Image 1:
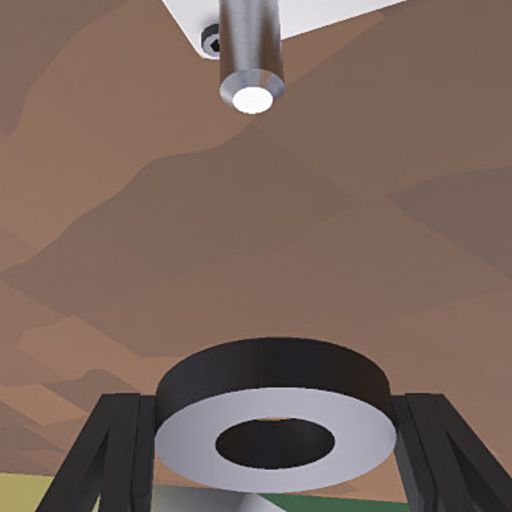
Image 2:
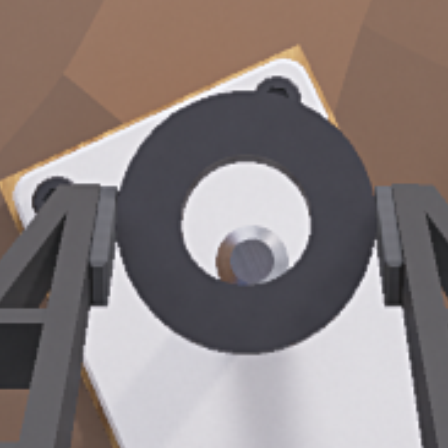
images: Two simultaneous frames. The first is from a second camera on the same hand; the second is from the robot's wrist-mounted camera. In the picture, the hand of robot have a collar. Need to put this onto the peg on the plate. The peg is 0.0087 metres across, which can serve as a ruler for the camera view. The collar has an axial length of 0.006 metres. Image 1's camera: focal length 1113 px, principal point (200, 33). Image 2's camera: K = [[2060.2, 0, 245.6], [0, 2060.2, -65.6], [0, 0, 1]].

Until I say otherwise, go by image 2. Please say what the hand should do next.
It's lined up and straight, so guide it straight on.
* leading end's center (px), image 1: (272, 394)
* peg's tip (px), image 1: (252, 100)
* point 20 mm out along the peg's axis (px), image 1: (258, 225)
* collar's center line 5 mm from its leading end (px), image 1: (274, 439)
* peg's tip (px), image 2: (252, 260)
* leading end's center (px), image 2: (246, 225)
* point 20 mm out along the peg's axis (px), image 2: (252, 244)
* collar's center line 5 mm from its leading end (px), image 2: (246, 219)
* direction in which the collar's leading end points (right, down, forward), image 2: [0.01, 0.25, 0.97]
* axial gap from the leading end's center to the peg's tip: 42 mm
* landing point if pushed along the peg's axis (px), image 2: (246, 263)
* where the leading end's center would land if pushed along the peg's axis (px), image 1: (258, 98)
